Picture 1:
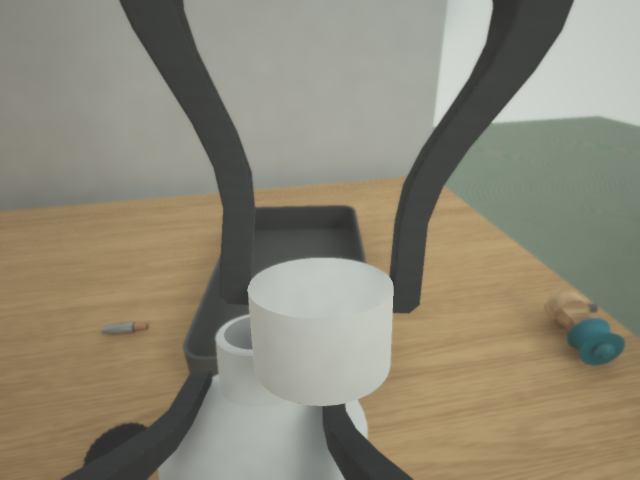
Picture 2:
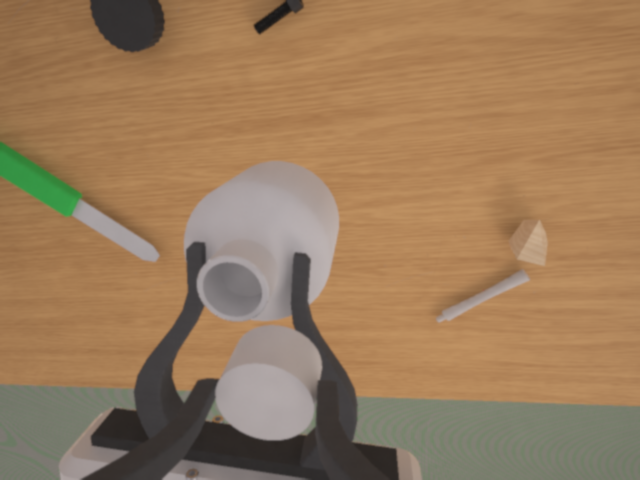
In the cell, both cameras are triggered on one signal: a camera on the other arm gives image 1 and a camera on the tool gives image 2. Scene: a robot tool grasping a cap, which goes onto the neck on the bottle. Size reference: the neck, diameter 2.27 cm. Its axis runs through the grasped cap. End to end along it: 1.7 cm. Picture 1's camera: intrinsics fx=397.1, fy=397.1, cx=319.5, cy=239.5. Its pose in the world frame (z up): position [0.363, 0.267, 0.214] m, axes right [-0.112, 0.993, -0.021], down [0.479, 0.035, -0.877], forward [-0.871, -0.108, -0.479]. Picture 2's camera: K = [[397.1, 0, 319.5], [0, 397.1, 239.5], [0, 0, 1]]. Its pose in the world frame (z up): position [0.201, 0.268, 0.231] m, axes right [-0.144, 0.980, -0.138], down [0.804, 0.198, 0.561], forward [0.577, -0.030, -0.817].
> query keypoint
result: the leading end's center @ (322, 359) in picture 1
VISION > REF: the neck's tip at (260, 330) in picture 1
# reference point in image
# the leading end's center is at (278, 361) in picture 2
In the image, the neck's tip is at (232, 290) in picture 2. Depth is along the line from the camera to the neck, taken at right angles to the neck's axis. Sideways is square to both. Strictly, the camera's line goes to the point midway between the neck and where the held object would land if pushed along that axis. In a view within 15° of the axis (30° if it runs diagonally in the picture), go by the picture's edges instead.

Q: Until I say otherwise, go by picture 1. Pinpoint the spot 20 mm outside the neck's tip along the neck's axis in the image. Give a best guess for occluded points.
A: (257, 256)
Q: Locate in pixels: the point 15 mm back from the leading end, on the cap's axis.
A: (320, 292)
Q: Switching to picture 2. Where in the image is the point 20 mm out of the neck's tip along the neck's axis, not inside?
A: (207, 326)
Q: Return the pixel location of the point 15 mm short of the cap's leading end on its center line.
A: (265, 398)
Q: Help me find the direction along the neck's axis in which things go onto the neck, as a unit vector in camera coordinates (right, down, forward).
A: [0.11, -0.35, 0.93]
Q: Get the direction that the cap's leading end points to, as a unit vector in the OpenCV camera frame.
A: [0.13, -0.40, 0.91]
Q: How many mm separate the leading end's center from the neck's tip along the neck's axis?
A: 4 mm
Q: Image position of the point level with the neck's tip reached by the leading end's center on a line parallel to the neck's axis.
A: (280, 352)
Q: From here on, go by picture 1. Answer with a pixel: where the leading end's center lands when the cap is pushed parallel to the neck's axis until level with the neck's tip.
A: (322, 378)
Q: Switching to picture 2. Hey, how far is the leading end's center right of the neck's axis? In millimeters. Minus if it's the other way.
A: 22
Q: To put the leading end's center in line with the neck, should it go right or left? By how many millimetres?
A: left, 22 mm
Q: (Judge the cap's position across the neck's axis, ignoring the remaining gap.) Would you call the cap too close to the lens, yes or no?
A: No
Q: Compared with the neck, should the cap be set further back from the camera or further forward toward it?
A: Further forward
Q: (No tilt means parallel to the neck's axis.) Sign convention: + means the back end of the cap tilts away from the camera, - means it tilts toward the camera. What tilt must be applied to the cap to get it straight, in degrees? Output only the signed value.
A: -3
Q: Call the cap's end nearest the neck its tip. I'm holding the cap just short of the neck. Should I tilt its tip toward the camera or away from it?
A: Away from the camera.
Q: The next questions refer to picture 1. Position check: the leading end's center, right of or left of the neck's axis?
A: right
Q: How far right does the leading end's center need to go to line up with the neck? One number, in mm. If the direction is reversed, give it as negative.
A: -14
